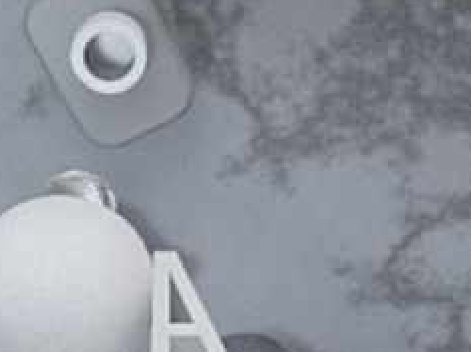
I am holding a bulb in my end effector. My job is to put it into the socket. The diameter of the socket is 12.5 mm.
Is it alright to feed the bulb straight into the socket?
Yes. It's lined up and straight, so guide it straight in.
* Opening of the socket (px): (108, 56)
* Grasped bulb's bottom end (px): (77, 206)
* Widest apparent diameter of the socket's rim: 54 px
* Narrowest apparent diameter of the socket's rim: 51 px
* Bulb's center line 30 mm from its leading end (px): (57, 306)
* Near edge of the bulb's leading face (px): (84, 171)
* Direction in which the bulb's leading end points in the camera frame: [-0.02, -0.36, 0.93]
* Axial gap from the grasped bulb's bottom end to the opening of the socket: 87 mm
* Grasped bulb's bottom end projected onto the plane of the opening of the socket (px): (108, 57)
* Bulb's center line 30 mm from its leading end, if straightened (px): (56, 306)
